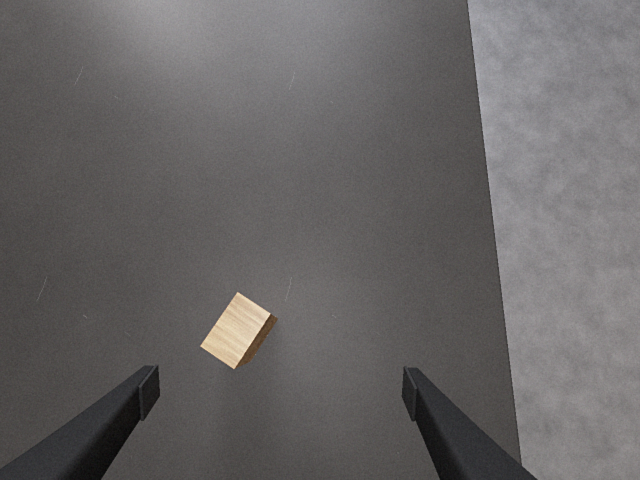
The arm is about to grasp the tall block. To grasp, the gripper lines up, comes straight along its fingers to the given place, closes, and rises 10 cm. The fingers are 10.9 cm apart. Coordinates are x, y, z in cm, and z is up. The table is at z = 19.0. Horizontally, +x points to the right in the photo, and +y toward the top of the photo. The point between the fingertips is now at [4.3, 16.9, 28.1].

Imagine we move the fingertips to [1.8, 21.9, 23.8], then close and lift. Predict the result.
It slips out as the fingers close.

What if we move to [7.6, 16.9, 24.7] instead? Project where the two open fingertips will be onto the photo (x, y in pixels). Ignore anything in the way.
[244, 372] and [445, 373]

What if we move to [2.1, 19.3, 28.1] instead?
[114, 324] and [351, 326]

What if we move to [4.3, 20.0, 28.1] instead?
[166, 308] and [399, 311]

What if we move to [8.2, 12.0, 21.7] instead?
[259, 456] and [444, 455]
